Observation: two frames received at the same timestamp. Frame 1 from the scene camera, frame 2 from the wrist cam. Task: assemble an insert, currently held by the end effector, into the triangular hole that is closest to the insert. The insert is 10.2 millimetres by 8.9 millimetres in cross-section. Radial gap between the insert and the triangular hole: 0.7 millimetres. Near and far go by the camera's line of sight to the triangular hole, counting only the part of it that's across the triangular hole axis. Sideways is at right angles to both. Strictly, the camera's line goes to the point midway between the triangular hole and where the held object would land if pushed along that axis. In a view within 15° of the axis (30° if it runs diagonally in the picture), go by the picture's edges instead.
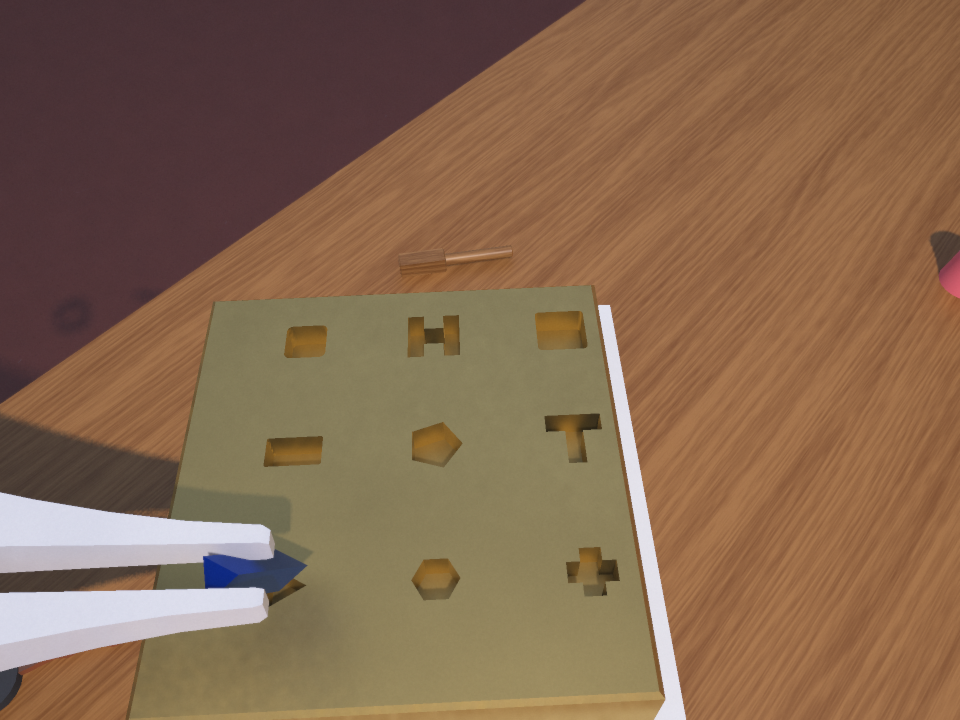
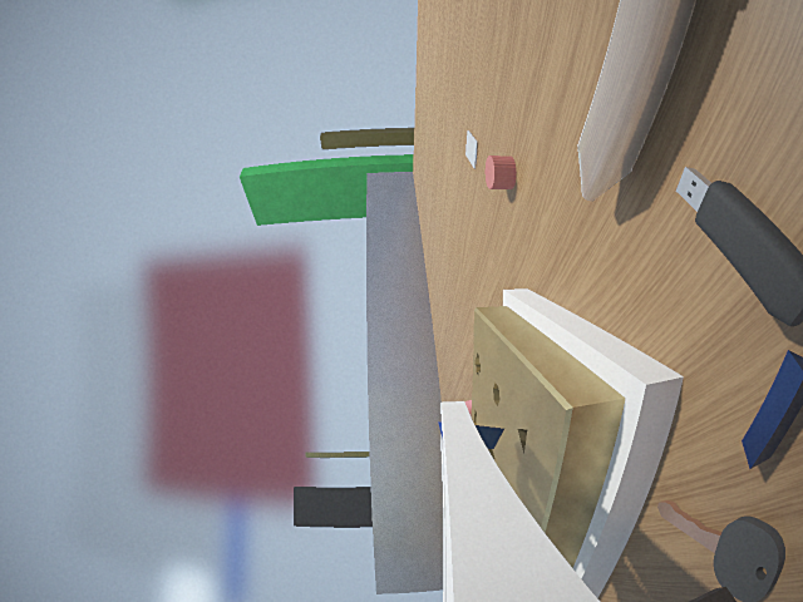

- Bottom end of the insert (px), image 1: (287, 568)
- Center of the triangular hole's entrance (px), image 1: (278, 586)
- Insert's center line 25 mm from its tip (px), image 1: (222, 577)
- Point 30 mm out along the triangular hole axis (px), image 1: (249, 535)
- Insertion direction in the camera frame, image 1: [0.02, 0.61, 0.79]
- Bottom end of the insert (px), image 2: (495, 435)
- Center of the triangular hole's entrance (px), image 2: (522, 437)
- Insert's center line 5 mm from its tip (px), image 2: (487, 434)
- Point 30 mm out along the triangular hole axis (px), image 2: (451, 445)
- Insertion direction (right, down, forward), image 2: [1.00, -0.05, 0.04]
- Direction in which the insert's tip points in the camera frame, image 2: [0.83, 0.30, 0.47]
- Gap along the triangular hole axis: 10.7 mm
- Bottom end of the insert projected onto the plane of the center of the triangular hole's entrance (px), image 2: (519, 432)
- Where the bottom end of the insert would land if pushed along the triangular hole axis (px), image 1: (295, 585)
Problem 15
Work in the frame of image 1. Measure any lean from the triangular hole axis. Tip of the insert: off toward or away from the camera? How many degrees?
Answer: Away, 12°
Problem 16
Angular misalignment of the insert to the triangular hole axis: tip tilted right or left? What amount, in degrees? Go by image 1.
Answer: Right, 31 degrees
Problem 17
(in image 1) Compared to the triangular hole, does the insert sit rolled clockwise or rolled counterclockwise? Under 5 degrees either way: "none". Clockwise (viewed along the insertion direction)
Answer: none
